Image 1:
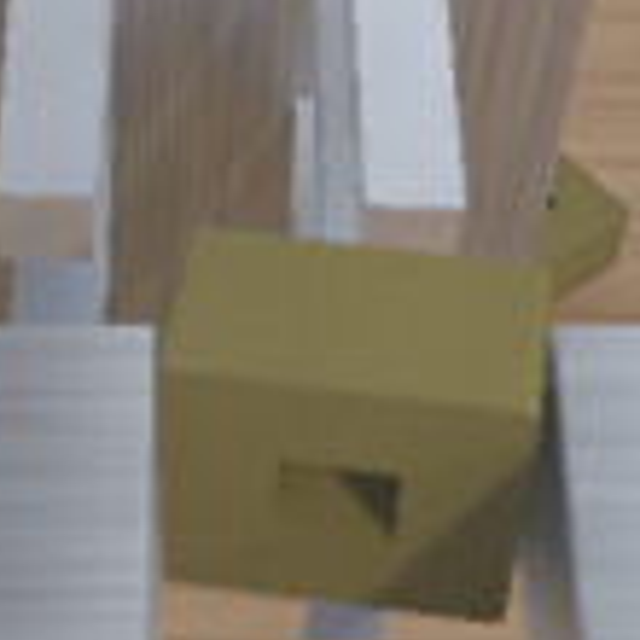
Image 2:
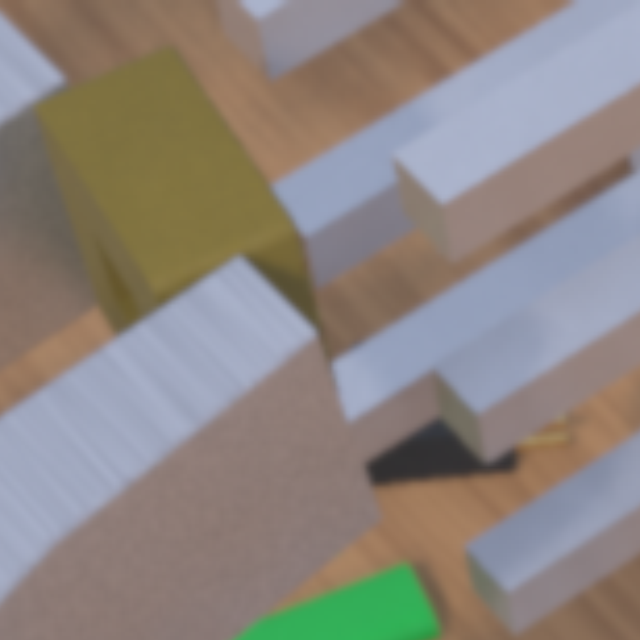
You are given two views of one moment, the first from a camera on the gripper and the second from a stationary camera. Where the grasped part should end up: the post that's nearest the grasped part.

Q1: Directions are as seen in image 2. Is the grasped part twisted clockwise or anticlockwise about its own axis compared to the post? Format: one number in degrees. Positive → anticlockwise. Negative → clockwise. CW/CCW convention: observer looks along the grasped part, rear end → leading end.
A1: 2.9
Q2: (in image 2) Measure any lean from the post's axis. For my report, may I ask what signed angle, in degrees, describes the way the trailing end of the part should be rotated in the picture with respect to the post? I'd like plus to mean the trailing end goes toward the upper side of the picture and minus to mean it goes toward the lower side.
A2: -6.8°
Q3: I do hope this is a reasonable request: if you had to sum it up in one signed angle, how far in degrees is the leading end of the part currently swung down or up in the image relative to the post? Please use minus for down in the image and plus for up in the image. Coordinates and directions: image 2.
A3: -6.8°
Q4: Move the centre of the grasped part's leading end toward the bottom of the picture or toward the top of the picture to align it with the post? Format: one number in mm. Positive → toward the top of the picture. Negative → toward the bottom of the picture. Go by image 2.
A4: -4.1
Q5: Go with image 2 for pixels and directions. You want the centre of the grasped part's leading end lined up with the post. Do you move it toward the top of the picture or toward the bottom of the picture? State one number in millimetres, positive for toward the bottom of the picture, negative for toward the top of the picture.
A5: 4.1
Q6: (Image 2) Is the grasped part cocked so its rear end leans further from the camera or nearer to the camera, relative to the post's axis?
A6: Further
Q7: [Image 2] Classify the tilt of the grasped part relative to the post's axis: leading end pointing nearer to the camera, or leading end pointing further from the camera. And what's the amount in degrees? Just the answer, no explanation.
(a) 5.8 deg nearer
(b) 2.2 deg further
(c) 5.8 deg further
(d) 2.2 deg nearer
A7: a
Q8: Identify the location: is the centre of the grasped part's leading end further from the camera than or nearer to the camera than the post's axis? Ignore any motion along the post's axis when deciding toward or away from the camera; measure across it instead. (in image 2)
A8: Further
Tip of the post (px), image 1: [410, 238]
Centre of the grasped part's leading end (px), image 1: [359, 358]
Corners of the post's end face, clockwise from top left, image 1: [366, 204], [464, 207], [452, 271], [357, 269]
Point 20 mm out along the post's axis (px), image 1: [427, 487]
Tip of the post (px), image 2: [422, 208]
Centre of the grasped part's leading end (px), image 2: [261, 239]
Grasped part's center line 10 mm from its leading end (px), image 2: [138, 293]
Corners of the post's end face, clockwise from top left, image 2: [391, 153], [442, 204], [452, 263], [402, 213]
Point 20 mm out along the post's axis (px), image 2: [201, 344]
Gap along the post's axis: 11.6 mm
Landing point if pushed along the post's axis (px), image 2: [388, 161]
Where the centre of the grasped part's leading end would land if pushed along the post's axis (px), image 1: [353, 219]
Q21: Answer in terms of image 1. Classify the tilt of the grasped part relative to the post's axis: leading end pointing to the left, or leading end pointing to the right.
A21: Right
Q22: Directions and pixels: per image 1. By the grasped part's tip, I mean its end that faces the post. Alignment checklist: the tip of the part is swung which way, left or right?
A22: right
